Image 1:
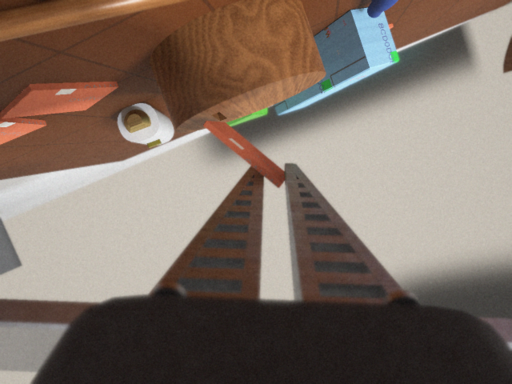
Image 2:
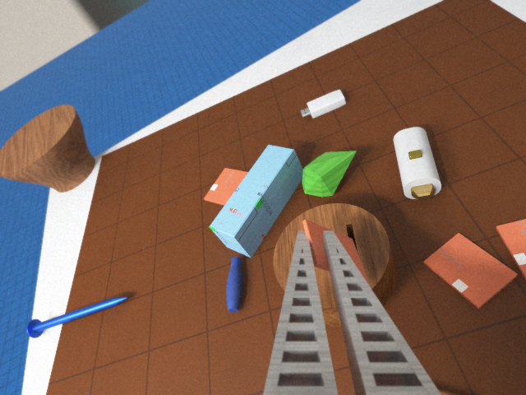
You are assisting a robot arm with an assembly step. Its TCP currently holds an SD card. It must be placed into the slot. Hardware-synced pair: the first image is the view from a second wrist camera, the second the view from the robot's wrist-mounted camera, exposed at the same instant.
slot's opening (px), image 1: (219, 116)
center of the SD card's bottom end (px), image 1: (214, 123)
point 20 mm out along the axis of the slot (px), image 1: (238, 165)
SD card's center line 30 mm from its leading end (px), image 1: (279, 177)
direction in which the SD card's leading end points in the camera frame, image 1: [-0.77, -0.64, 0.02]
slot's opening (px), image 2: (352, 244)
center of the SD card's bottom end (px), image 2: (358, 260)
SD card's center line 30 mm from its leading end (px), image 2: (312, 242)
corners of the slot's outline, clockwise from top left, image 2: (345, 225), (351, 223), (360, 266), (353, 267)
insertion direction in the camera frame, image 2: [0.38, 0.60, 0.71]
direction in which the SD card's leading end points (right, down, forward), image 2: [0.79, 0.34, 0.51]
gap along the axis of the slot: 2.9 mm
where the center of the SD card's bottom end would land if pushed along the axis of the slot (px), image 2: (359, 263)
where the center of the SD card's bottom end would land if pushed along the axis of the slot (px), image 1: (211, 115)

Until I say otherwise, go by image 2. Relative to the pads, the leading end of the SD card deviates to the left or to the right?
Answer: right

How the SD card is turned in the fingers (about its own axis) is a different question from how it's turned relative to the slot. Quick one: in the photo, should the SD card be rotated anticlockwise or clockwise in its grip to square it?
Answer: It should be rotated clockwise in its grip.

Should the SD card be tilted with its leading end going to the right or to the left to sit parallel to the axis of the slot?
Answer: left

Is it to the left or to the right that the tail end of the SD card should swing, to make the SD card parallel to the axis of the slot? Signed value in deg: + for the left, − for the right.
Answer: -30.4

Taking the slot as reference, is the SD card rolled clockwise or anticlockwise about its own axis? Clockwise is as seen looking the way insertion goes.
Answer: anticlockwise

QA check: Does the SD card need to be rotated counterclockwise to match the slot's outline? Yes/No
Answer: No

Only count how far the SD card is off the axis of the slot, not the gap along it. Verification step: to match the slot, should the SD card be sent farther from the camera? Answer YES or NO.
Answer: YES

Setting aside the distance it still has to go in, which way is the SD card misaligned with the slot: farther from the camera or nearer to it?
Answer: Nearer

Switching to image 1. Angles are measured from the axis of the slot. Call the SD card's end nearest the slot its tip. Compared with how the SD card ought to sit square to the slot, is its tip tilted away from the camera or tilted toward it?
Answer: Away from the camera

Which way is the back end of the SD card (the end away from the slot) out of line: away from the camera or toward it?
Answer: Toward it
